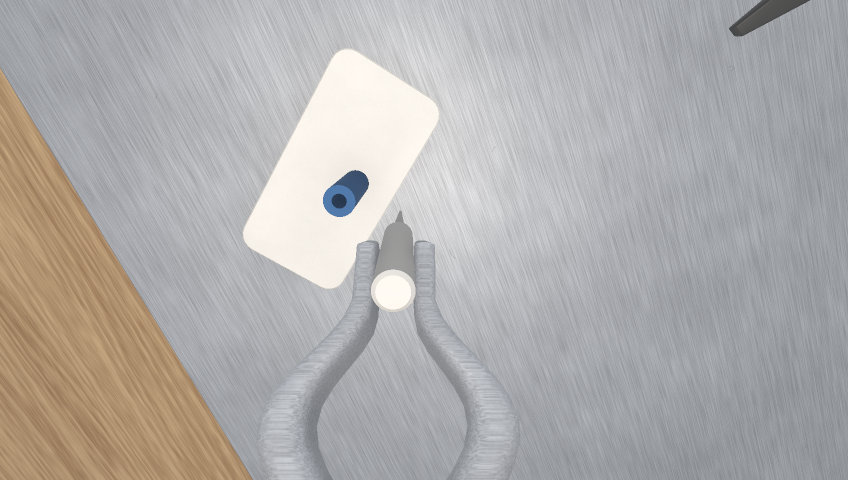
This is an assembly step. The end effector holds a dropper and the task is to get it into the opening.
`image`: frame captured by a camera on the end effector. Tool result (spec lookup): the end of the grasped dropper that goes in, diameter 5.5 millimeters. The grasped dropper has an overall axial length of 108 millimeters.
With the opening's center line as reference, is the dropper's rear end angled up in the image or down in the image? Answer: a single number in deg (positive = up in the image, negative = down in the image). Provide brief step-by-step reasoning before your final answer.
Tip at (400, 211)
50 mm back along its center line: (398, 235)
If it were straight, that would be at (393, 242)
The difference has a component of 7.3 px up in the image
At about 2.8 px/mm, that's 7.3 / 2.8 = 2.6 mm
Its rear end leans asin(2.6 / 50) = 3° that way, so its tip points down in the image
So: 3

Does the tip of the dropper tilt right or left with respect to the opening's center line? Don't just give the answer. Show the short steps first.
Tip at (400, 211)
50 mm back along its center line: (398, 235)
If it were straight, that would be at (393, 242)
The difference has a component of 5.1 px right
At about 2.91 px/mm, that's 5.1 / 2.91 = 1.8 mm
Its rear end leans asin(1.8 / 50) = 2° that way, so its tip points left
So: Left

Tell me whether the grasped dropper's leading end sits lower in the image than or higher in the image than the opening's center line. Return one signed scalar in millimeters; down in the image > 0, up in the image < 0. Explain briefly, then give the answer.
Tip at (400, 211), opening at (339, 201)
Gap along the axis ≈ 0.2 mm
Pushed straight in, it lands at (400, 211)
Its miss has a component of 10.7 px down in the image
Scale that way ≈ 2.19 px/mm
Offset = 10.7 / 2.19 = 4.9 mm
So: 4.9
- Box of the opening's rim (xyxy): [331, 193, 346, 208]
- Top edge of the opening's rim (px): (338, 193)
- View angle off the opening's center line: 15 deg
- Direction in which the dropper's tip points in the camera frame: [-0.04, -0.22, 0.97]
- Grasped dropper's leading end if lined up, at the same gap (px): (339, 201)
